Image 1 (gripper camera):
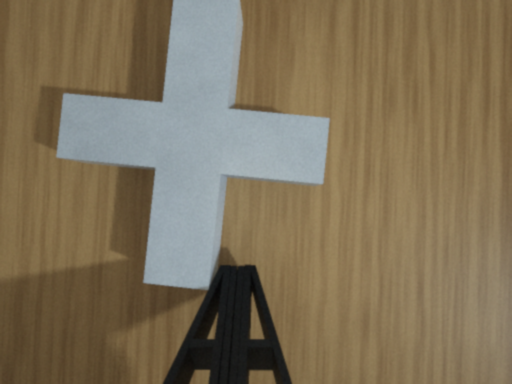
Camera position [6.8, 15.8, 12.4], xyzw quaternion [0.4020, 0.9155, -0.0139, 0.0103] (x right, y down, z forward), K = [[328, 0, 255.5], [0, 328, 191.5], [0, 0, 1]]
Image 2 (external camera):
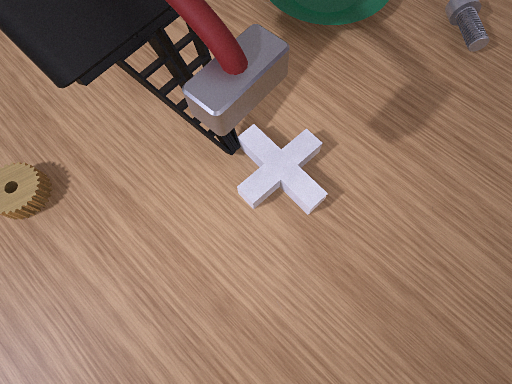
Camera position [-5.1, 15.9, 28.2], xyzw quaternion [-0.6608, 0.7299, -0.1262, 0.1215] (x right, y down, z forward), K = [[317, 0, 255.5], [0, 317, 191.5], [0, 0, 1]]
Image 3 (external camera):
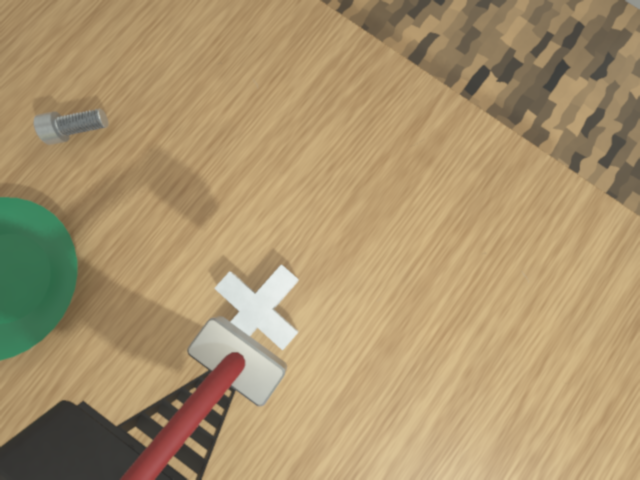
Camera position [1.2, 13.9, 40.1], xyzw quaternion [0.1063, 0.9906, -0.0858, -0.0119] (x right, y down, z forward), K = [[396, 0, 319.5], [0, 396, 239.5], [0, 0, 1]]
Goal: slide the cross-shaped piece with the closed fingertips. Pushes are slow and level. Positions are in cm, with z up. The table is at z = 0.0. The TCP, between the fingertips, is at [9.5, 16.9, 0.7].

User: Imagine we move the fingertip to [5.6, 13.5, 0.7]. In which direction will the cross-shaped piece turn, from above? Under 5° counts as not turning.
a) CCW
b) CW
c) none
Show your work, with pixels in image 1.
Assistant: The push goes from [238, 275] to [243, 129].
In image 1, it goes mostly up.
The center of mass is at [197, 142].
The push's line passes right of the center of mass.
Pushing up, right of the center of mass, turns it counterclockwise.
Answer: a

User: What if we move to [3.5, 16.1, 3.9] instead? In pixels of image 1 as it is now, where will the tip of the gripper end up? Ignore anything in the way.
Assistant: [360, 109]
